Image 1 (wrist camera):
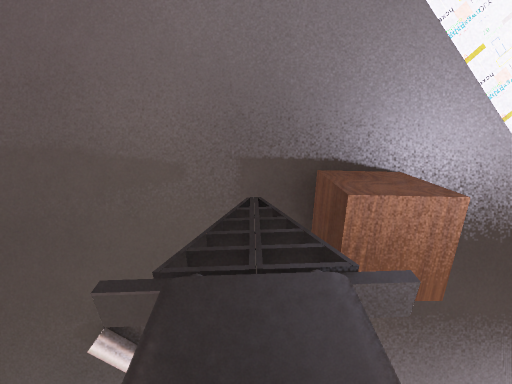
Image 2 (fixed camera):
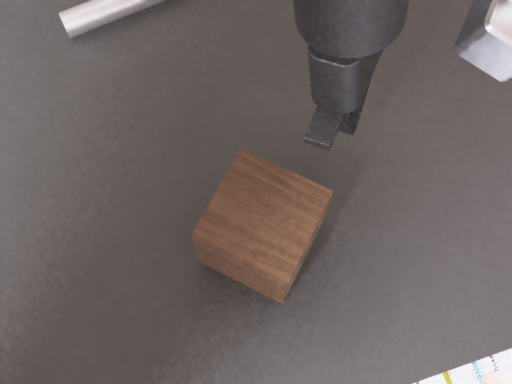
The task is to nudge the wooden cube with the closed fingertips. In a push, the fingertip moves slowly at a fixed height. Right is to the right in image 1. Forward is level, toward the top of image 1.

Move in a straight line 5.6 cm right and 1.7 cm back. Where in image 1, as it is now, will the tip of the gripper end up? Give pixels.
(354, 233)

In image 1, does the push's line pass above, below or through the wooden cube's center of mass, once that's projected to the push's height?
Through it

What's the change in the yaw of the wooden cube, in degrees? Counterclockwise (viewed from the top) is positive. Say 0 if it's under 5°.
0

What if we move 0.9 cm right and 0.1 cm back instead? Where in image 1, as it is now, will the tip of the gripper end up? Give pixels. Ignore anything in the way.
(270, 205)

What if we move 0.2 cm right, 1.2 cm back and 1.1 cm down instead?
(258, 217)

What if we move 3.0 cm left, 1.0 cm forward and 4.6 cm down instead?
(210, 170)

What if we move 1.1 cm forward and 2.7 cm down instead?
(253, 174)

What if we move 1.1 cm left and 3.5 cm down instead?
(236, 187)

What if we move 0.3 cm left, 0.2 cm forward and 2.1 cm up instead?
(248, 215)

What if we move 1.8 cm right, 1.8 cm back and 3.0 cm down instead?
(281, 215)

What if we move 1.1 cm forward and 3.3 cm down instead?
(253, 172)
